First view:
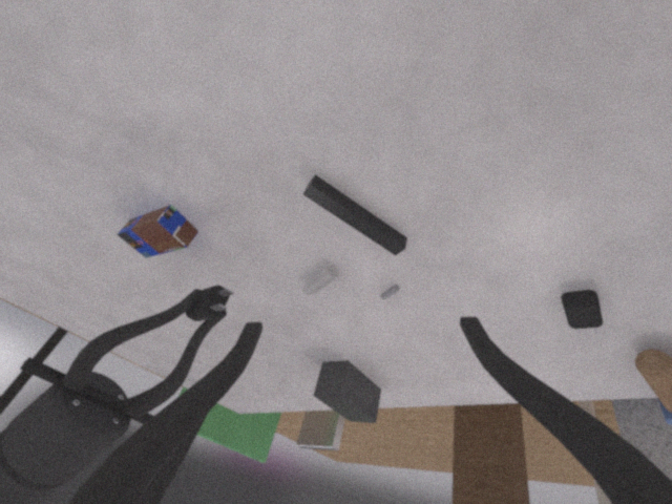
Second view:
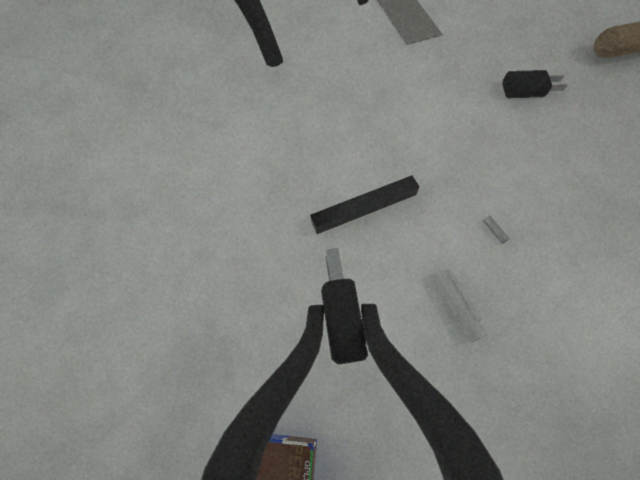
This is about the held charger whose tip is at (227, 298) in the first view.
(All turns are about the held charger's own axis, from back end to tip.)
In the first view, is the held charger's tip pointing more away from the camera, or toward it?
Toward
